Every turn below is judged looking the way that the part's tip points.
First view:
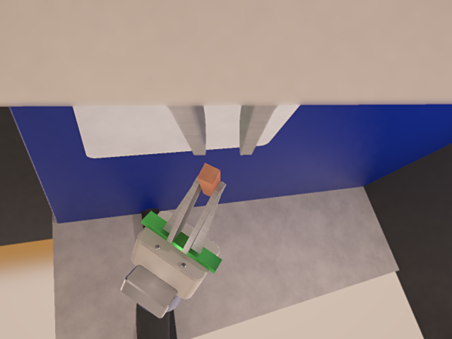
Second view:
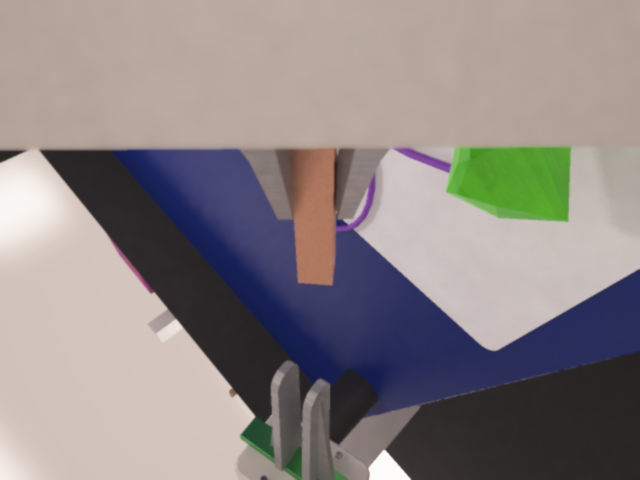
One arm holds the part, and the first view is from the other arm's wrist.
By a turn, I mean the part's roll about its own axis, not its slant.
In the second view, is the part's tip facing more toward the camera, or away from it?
Away
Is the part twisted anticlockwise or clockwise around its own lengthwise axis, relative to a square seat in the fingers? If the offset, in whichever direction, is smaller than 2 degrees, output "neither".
Clockwise
